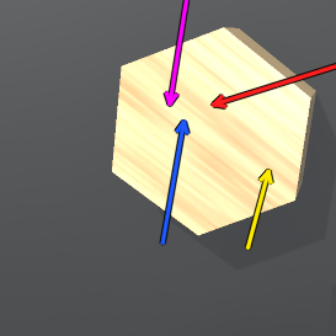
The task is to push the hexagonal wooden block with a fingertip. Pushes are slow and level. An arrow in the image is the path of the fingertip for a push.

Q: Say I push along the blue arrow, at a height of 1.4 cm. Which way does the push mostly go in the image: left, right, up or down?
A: up

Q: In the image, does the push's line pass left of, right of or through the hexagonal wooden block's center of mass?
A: Left of it

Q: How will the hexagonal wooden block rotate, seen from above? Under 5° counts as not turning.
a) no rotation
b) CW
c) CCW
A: b
